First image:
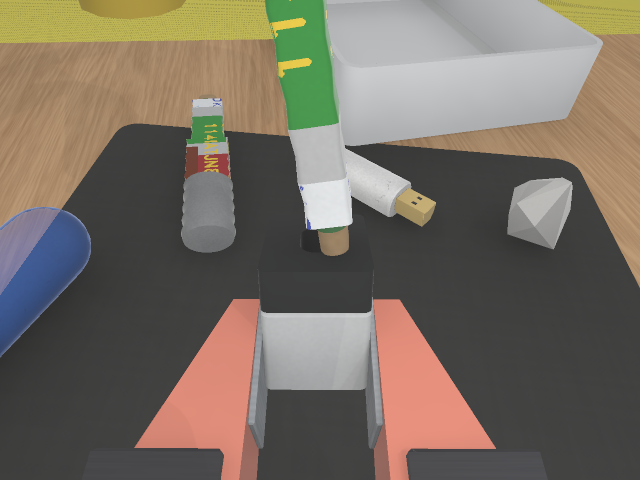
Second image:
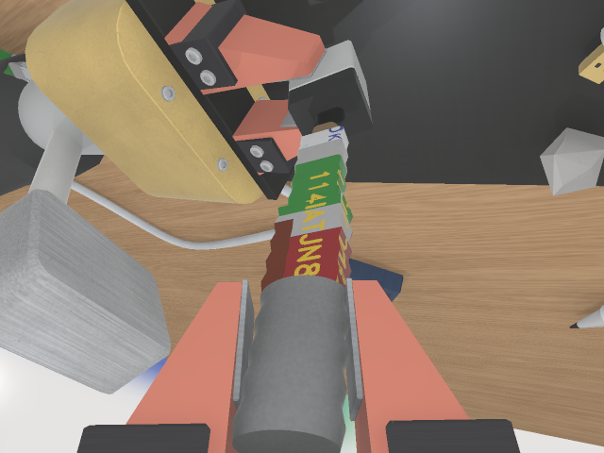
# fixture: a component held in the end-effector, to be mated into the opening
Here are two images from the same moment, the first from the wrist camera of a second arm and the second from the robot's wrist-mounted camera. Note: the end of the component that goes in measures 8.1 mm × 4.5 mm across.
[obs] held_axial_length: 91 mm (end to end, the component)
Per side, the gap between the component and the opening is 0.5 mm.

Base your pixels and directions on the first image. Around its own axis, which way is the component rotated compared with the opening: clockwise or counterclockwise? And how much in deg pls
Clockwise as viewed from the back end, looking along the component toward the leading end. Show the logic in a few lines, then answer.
Across its leading end, its midline runs from [322, 244] to [348, 241]
Matched to the opening, that would run from [322, 245] to [348, 241]
So it's rolled about 2° clockwise
=> 2° clockwise
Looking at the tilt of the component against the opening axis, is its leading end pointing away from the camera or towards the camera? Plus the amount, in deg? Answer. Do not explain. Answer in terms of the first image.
2° away
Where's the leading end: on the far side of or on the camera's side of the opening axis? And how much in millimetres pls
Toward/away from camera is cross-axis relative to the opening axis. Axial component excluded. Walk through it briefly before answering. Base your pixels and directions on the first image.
The first image: leading end at [335, 243], opening at [316, 239]
The second image: leading end at [325, 129], opening at [330, 117]
Let g be the gap along the axis, d the offset away from the first image's camera, and s the offset to the right in the first image
s ≈ 3.1 mm
In the first image it looks -0.6 mm out along the axis: 0.89 g + 0.45 d - 0.01 s = -0.6
In the second image it looks -1.7 mm across the axis (right is positive): 0.95 d + 0.3 s = -1.7
Solving: g = 0.8 mm, d = -2.8 mm
=> 2.8 mm to the camera's side
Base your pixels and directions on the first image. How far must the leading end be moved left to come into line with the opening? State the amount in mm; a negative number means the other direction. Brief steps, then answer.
Leading end at [335, 243], opening at [316, 239]
Gap along the axis ≈ 0.8 mm
Pushed straight in, it lands at [335, 247]
Its miss has a component of 18.9 px right
Scale that way ≈ 6.09 px/mm
Offset = 18.9 / 6.09 = 3.1 mm
=> 3.1
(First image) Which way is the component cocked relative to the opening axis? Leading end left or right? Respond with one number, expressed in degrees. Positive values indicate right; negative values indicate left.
9
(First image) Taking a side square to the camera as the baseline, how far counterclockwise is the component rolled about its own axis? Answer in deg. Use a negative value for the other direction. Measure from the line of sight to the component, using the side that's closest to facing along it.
-5
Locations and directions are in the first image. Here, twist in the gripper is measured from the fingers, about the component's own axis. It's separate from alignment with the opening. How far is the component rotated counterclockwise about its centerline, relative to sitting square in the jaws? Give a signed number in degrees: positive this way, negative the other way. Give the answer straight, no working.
20
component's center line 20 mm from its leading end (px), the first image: [316, 119]
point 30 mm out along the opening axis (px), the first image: [315, 44]
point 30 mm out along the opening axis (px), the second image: [334, 189]
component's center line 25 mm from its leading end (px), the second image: [319, 179]
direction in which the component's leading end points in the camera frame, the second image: [0.11, -0.67, 0.73]
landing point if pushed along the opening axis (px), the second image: [325, 128]
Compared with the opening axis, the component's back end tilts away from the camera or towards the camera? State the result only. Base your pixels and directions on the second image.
towards
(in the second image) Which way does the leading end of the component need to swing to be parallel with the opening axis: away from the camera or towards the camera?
towards
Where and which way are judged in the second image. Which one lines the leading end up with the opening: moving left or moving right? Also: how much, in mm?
1.7 mm right
